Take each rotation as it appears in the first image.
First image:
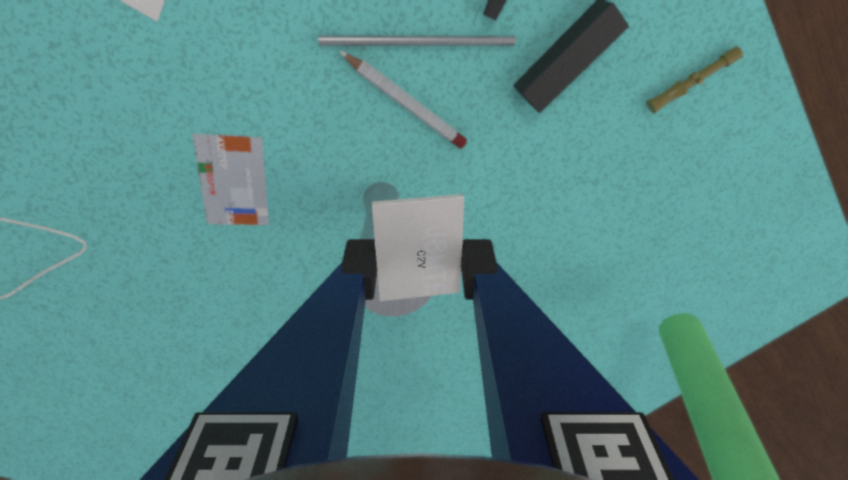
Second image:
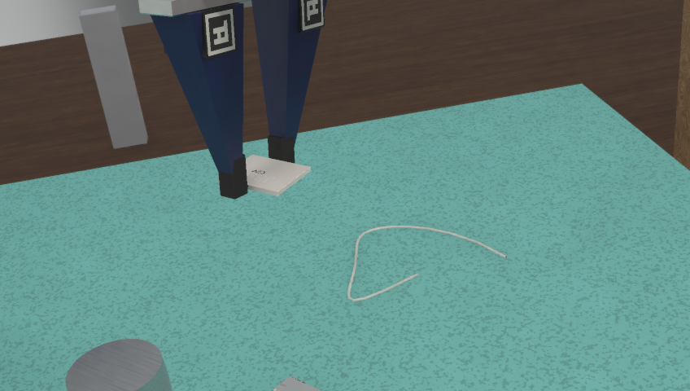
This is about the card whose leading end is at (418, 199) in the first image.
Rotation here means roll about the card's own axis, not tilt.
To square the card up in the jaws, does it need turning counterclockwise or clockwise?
Clockwise
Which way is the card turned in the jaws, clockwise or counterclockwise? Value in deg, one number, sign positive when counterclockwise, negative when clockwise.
9
